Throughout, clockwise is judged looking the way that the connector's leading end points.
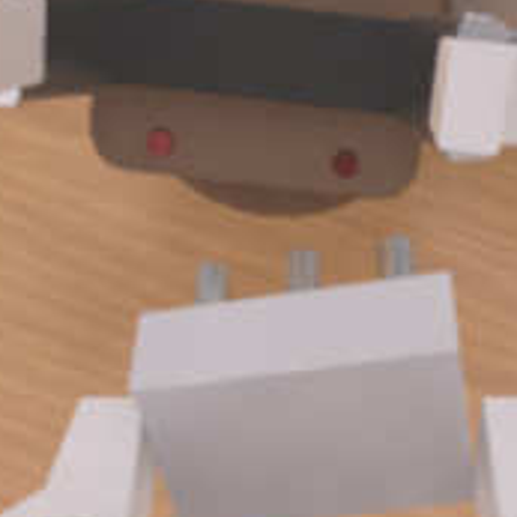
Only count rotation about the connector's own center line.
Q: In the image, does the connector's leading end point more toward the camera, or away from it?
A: Away
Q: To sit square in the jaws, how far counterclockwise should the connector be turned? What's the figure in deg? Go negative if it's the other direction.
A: -10
